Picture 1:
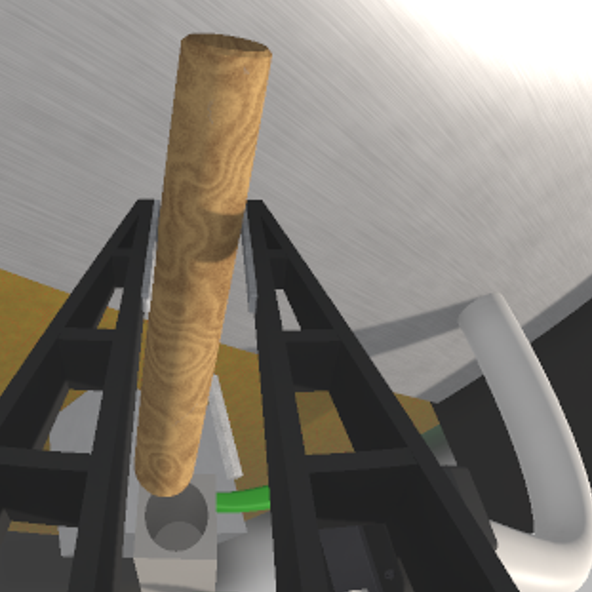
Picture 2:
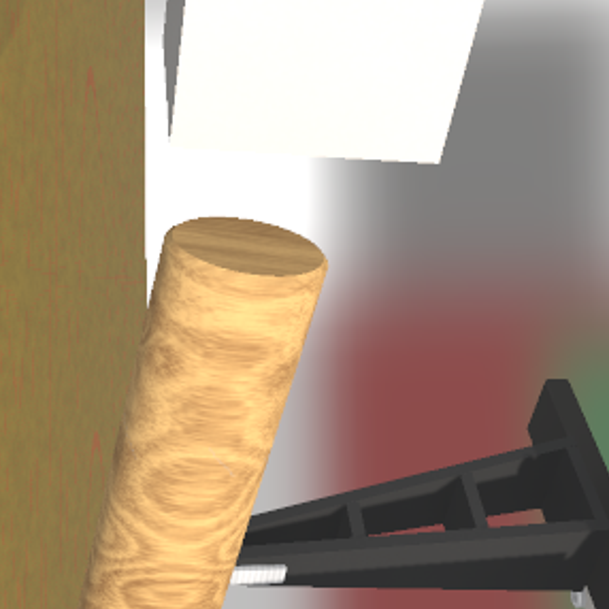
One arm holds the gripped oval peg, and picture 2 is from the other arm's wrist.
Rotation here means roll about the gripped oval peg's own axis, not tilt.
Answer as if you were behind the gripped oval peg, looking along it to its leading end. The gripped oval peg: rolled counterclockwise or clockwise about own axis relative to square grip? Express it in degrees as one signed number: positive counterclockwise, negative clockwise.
-1
